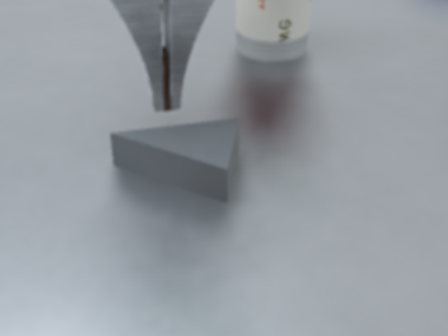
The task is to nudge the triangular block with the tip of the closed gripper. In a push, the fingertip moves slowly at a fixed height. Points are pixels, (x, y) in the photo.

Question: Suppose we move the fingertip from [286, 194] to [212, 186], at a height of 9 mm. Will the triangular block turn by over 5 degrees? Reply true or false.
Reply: true

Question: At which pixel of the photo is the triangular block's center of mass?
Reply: [192, 155]

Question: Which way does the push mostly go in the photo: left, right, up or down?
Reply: left
